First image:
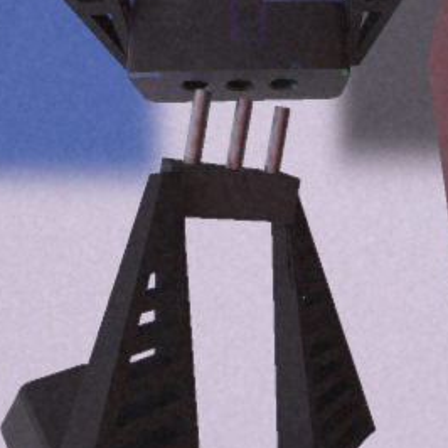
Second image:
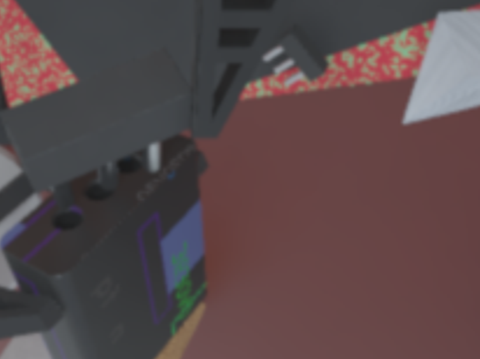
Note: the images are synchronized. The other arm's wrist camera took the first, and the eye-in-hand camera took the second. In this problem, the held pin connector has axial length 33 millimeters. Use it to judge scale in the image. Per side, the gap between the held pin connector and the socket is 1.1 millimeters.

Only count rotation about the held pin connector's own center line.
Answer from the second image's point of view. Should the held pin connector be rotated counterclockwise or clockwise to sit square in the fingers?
clockwise
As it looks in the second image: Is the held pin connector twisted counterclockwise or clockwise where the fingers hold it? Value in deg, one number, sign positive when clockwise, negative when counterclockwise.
-24
